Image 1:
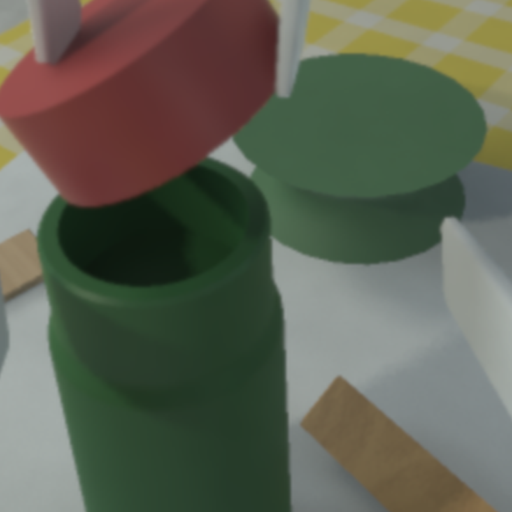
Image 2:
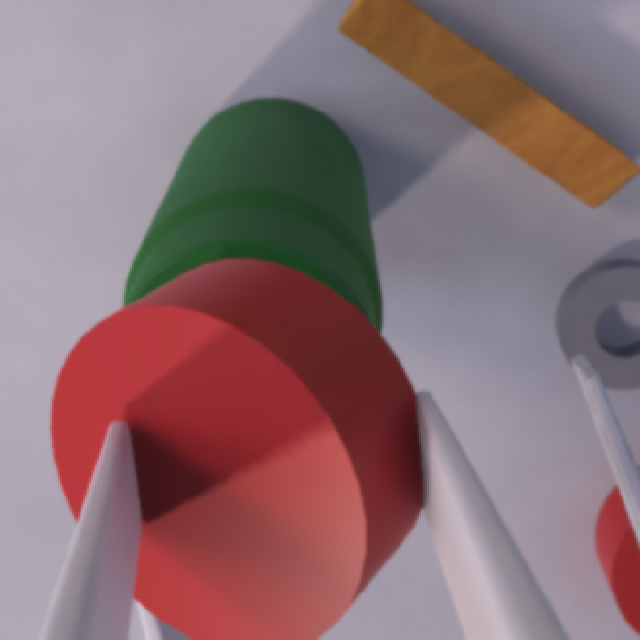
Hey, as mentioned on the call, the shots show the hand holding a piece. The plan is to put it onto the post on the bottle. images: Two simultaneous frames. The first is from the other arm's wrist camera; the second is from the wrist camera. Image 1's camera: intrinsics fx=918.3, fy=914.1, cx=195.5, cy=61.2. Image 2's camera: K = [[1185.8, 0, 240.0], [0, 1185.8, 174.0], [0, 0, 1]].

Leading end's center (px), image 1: [173, 109]
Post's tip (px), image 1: [153, 218]
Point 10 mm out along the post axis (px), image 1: [147, 175]
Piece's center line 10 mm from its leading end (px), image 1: [142, 65]
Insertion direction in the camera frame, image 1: [0.08, 0.86, 0.51]
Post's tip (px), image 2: [243, 370]
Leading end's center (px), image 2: [271, 421]
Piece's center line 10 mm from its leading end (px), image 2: [233, 452]
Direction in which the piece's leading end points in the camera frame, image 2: [0.53, -0.26, 0.81]
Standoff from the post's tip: 23.5 mm
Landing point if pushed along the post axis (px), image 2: [277, 355]
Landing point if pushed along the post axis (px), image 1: [184, 213]

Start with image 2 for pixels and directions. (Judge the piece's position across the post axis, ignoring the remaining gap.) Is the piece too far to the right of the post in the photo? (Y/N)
Y

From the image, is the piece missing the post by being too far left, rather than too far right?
No

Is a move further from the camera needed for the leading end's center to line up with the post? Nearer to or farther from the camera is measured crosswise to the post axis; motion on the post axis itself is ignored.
Yes

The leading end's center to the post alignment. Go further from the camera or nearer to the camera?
Further

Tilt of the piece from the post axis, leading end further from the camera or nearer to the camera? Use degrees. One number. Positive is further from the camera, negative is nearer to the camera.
-6.5

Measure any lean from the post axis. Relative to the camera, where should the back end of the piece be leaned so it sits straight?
Toward the camera

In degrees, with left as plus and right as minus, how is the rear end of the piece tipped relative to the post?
+27.9°

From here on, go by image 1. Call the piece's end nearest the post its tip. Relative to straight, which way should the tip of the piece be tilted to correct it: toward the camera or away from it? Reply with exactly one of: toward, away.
away

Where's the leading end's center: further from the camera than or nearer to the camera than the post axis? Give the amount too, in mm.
0.1 mm further

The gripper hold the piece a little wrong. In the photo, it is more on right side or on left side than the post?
Right side

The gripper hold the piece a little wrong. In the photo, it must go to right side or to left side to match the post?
Left side
